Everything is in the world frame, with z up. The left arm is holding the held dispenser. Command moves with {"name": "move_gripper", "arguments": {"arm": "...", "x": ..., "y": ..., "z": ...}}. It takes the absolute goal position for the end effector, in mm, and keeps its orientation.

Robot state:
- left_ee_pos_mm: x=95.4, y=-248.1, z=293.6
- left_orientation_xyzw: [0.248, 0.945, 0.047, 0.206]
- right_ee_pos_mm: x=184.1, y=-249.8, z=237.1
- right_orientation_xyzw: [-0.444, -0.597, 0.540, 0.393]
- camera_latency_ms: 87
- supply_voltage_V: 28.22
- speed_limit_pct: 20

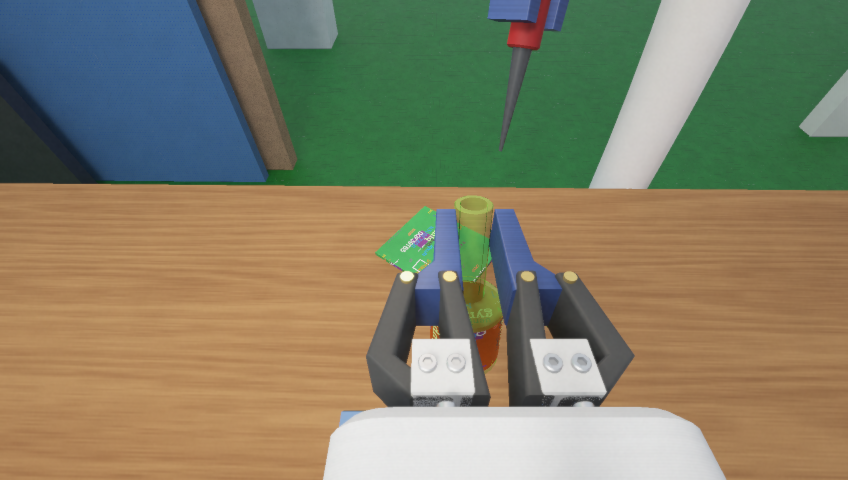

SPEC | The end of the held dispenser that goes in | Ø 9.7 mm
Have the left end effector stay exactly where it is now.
{"name": "move_gripper", "arguments": {"arm": "left", "x": 95.4, "y": -248.1, "z": 293.6}}
